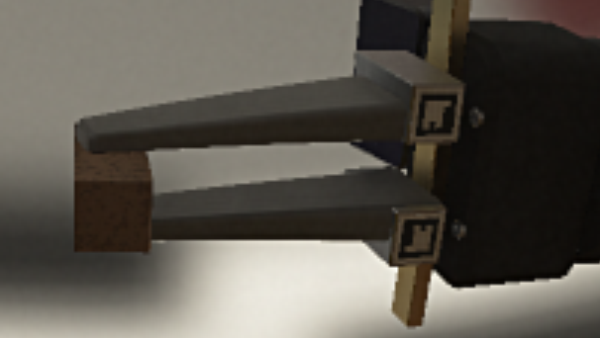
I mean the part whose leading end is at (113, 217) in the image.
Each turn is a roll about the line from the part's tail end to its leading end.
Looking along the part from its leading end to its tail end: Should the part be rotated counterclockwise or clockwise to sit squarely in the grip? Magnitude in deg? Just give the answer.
Counterclockwise, 1°
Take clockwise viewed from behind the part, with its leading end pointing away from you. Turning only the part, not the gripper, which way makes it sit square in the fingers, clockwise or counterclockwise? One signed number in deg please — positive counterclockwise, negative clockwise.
-1
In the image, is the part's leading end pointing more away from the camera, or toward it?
Toward
